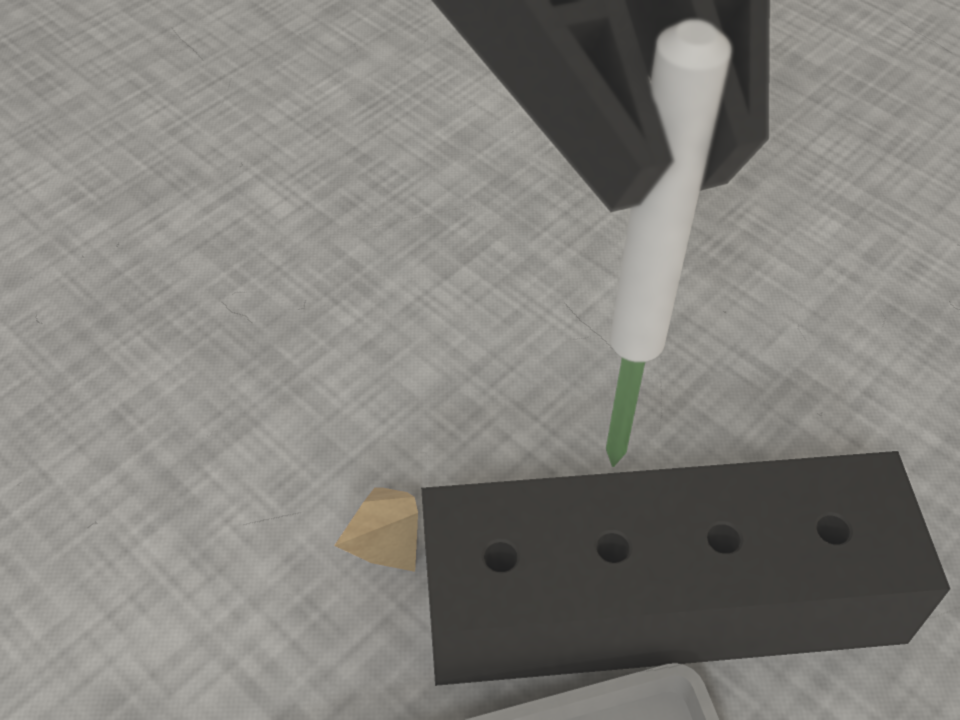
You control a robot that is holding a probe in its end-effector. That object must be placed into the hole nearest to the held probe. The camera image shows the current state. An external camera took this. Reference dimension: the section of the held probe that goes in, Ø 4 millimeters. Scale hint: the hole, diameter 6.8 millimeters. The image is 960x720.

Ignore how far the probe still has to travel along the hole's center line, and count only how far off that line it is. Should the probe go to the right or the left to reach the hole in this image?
The right
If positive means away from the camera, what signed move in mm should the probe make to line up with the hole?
-4.6 mm
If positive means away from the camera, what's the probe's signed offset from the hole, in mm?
+4.6 mm
